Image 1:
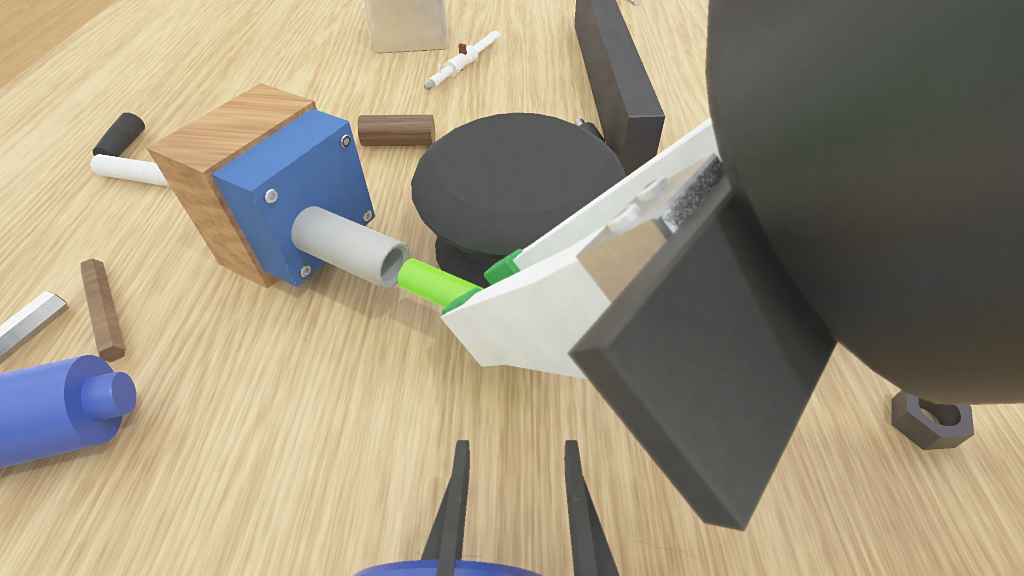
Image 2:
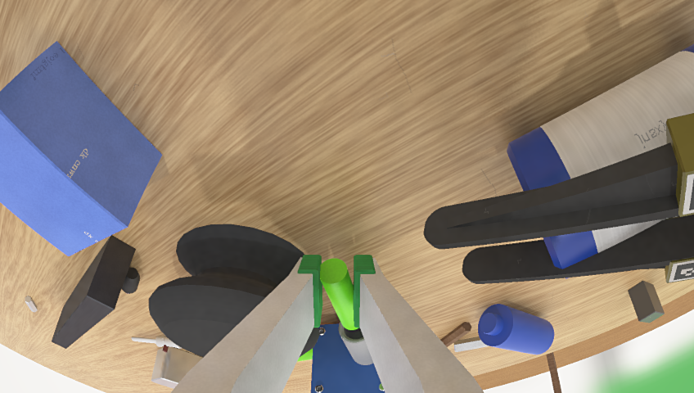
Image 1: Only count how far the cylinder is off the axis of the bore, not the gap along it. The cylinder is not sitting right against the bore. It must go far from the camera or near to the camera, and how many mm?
Near to the camera, by 2.4 mm.
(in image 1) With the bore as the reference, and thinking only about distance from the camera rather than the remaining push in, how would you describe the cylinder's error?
Further from the camera than the target
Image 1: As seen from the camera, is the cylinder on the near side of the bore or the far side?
far
